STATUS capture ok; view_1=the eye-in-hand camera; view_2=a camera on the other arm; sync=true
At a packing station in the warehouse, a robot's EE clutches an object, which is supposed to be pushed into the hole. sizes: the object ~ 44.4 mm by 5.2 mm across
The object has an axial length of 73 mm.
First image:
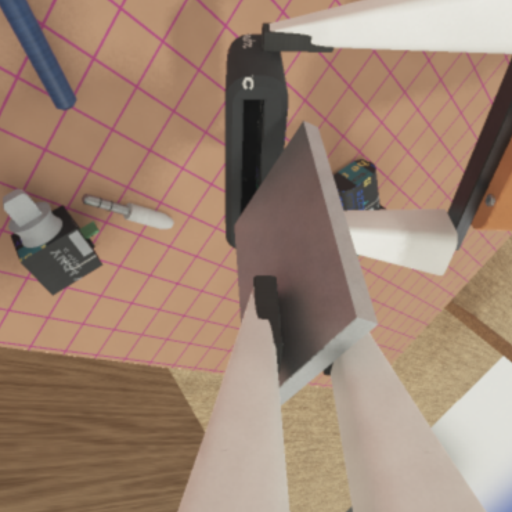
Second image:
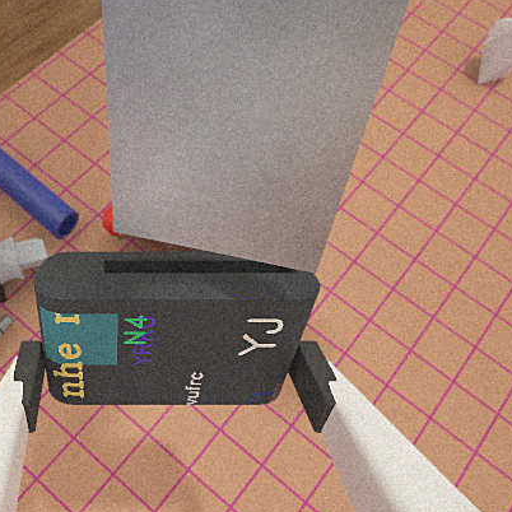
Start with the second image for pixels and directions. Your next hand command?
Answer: Tilt the object's rear end 2° right and 4° away from the camera, pivoting on its tip. Roll it 26° counterclockwise, as seen from its rear end. Move the object 0.0020 m left and 0.0064 m away from the camera. Then push it straight in.

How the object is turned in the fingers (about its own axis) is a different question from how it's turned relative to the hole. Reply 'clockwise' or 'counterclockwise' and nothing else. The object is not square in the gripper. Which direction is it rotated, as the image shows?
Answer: clockwise

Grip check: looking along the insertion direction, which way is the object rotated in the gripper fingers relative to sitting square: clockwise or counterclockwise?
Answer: Clockwise
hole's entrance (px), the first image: [251, 166]
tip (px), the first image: [272, 180]
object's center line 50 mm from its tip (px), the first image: [291, 297]
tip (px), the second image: [210, 245]
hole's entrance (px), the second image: [197, 265]
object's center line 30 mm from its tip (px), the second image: [229, 90]
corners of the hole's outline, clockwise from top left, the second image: [105, 258], [286, 258], [295, 272], [104, 272]
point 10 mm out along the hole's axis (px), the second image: [203, 227]
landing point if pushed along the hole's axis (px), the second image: [204, 280]
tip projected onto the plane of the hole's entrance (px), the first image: [271, 165]
